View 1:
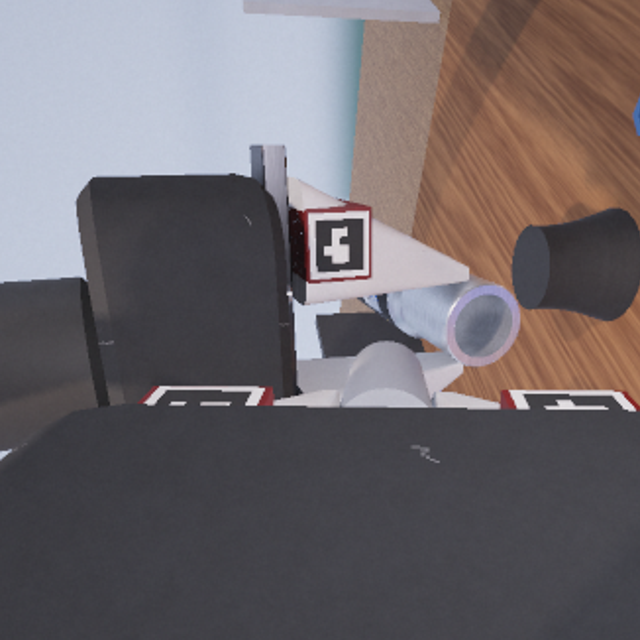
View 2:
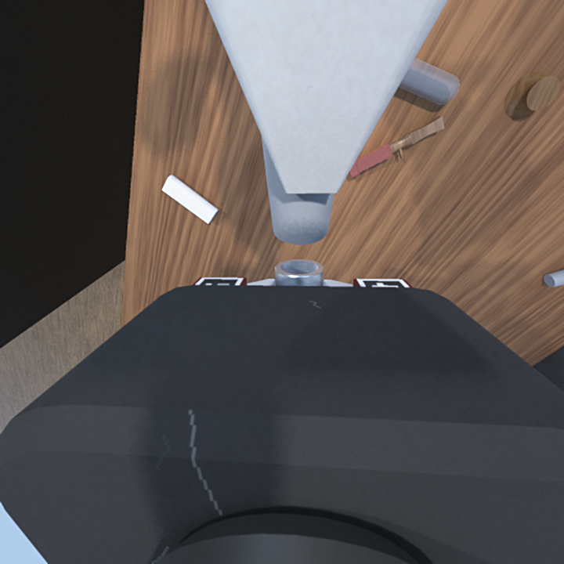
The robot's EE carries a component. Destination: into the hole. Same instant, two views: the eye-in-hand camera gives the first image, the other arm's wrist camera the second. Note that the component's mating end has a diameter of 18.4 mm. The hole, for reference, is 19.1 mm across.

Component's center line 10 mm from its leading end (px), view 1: [386, 392]
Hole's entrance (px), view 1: [483, 326]
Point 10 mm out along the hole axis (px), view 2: [299, 248]
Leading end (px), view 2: [300, 228]
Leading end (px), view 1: [386, 376]
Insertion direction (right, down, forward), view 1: [-0.32, -0.38, 0.87]
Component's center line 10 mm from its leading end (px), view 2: [301, 198]
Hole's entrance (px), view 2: [299, 266]
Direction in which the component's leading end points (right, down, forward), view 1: [0.04, -0.41, 0.91]
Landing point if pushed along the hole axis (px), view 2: [299, 308]
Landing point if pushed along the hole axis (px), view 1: [349, 341]
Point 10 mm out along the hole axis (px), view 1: [501, 335]
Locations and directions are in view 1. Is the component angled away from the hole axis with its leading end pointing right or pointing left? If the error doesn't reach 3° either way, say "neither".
Right
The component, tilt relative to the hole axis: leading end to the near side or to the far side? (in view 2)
Far side
